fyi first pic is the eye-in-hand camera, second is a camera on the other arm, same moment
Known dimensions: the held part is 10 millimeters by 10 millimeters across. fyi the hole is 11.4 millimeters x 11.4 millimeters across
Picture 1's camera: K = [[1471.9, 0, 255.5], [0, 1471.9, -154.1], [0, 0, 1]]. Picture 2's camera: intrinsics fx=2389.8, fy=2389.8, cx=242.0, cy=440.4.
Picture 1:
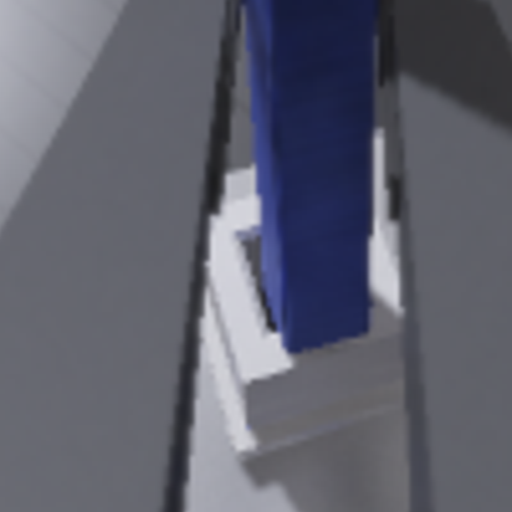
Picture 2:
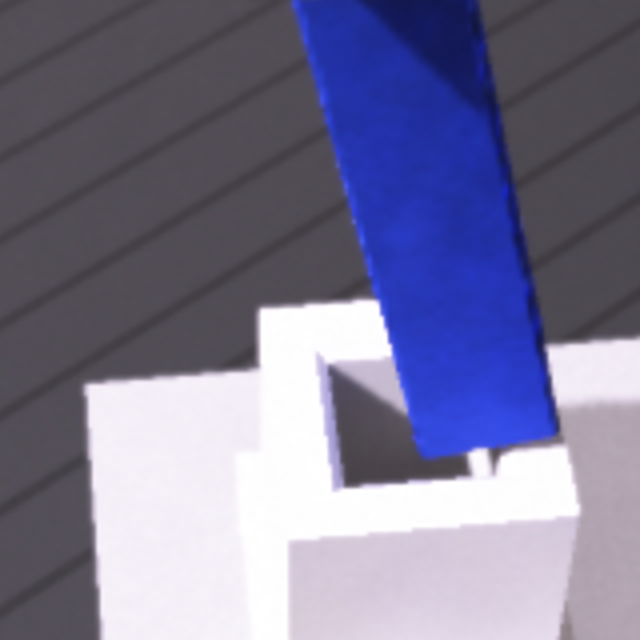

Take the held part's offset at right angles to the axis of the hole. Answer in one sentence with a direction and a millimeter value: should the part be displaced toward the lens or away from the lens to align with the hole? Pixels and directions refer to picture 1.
It should be displaced 4.5 mm away from the lens.
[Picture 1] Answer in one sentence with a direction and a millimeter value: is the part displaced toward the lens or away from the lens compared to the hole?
It is displaced 4.5 mm toward the lens.
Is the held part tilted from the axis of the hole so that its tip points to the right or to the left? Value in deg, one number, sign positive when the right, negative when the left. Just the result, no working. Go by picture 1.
+1.8
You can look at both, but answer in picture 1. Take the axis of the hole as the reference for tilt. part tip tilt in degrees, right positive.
1.8
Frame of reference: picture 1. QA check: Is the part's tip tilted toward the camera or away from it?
The tip is tilted 11.5° toward the camera.
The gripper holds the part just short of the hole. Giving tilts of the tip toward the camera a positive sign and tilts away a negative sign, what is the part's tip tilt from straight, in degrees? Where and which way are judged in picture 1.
+11.5°
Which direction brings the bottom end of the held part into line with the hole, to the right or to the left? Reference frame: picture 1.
left
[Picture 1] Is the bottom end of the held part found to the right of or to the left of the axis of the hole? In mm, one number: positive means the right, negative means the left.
+1.7
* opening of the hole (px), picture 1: (301, 269)
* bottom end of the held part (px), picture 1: (315, 305)
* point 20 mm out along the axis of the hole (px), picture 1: (303, 203)
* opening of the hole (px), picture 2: (414, 409)
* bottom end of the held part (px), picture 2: (482, 392)
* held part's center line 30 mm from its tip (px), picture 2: (412, 99)
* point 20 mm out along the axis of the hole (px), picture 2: (426, 226)
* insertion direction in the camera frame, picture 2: [0.02, 0.58, 0.81]
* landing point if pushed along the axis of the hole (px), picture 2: (481, 403)
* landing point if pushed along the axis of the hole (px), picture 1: (315, 309)
